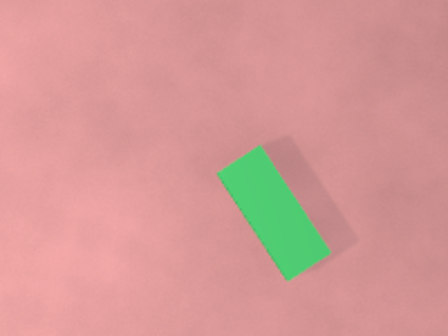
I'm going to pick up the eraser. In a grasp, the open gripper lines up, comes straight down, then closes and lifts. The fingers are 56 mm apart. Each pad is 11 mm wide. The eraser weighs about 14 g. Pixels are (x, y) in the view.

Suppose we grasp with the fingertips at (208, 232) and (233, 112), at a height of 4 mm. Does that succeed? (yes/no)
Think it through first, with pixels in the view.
Way in: clear.
The fingers overlap it by 8 mm from their tips.
They meet a corner or a slope.
That's too steep for friction to hold.
Answer: no
